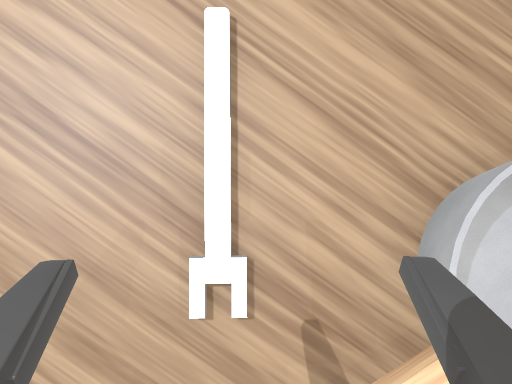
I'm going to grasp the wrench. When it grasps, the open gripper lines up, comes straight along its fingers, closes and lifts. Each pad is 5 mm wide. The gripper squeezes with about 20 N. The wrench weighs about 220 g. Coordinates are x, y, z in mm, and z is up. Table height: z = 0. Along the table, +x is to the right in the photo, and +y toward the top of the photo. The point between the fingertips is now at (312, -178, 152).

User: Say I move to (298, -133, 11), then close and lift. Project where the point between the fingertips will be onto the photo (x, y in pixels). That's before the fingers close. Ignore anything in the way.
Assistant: (216, 150)

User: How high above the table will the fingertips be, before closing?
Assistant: 11 mm

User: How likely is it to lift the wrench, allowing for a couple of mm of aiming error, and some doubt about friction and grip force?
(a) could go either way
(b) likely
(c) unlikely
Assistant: a
